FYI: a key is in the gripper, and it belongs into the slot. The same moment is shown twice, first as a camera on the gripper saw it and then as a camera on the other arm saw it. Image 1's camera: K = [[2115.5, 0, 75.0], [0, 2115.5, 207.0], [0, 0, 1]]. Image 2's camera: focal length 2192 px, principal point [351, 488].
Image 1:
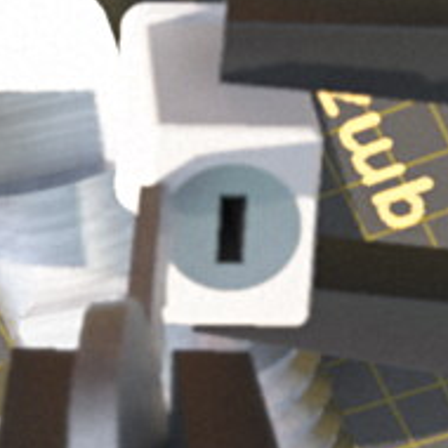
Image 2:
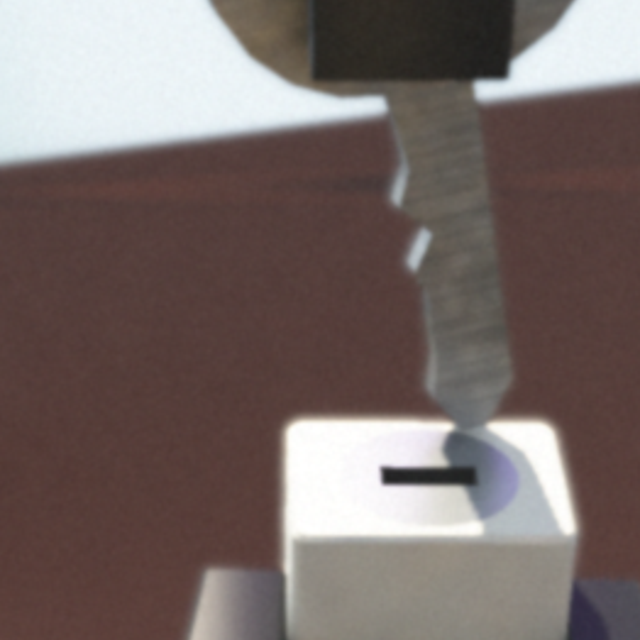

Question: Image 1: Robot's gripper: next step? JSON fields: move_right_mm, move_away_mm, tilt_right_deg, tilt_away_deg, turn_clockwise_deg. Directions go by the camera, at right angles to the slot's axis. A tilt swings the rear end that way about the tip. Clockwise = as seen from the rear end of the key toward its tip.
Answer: {"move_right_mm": 5.7, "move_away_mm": 4.5, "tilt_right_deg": 7, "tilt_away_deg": -9, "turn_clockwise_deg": 11}
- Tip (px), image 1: [158, 193]
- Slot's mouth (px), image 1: [231, 229]
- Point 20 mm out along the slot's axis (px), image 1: [252, 340]
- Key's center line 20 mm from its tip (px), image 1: [145, 341]
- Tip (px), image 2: [470, 421]
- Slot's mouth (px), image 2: [428, 476]
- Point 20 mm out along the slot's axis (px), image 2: [445, 208]
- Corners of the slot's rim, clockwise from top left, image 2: [378, 466], [475, 467], [478, 486], [380, 486]
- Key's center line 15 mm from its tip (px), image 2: [442, 222]
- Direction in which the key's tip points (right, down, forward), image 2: [0.15, 0.87, 0.47]
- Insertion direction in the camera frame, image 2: [-0.04, 0.84, 0.55]
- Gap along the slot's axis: 0.4 mm
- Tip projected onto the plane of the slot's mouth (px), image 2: [470, 426]
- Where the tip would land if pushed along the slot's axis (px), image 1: [158, 191]
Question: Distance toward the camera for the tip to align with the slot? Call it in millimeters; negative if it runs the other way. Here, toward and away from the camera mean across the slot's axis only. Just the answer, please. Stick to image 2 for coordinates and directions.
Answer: 6.8
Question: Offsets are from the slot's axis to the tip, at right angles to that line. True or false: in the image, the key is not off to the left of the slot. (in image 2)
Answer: True
